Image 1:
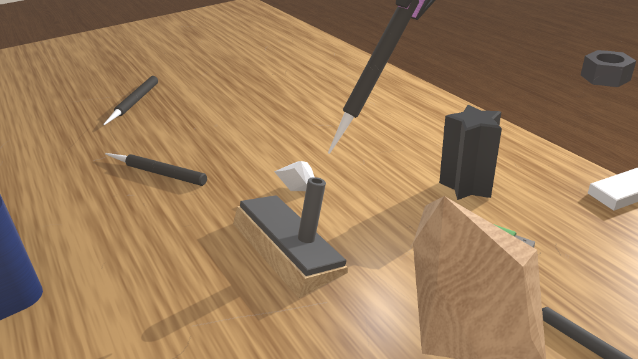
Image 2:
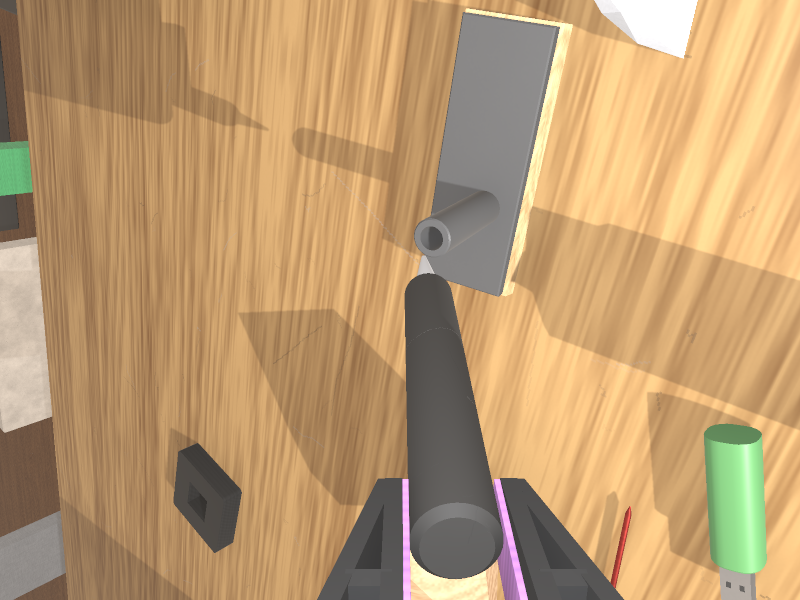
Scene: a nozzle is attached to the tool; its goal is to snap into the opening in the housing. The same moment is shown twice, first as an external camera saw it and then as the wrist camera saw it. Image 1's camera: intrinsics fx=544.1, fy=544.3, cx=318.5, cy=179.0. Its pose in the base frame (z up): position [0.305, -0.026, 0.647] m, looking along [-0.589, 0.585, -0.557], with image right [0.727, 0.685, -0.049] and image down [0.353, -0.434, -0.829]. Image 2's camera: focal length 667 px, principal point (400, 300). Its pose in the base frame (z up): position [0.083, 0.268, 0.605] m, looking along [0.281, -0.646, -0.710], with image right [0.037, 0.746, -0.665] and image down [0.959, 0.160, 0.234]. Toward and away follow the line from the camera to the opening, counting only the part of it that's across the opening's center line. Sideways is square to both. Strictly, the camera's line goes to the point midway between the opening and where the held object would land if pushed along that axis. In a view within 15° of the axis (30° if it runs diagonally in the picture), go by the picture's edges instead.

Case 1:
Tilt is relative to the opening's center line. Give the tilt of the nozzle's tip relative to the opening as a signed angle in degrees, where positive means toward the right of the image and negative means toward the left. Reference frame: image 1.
-17°
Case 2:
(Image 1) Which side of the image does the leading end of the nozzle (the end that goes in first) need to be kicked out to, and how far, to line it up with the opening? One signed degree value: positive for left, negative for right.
-17°
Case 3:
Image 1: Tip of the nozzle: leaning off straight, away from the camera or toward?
Toward
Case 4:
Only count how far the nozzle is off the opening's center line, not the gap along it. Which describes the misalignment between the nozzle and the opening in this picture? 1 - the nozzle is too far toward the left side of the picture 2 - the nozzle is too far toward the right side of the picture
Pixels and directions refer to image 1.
2
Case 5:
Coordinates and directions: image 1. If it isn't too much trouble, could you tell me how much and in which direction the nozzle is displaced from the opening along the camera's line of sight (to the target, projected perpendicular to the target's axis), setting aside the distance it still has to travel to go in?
4.1 mm away from the camera
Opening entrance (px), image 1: (316, 181)
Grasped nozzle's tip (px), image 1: (328, 153)
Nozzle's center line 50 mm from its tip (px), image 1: (370, 75)
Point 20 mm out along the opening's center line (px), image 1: (322, 149)
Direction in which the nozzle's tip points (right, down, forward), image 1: [-0.47, 0.88, 0.07]
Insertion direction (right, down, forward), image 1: [-0.17, 0.89, 0.43]
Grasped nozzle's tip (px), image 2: (423, 257)
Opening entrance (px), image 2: (431, 238)
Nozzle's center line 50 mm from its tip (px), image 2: (433, 343)
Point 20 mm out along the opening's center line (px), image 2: (397, 258)
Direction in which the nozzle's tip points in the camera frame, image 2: [0.00, -0.35, 0.94]
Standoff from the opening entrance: 16.6 mm
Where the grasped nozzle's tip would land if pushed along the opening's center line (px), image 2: (450, 240)
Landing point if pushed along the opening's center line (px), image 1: (323, 179)
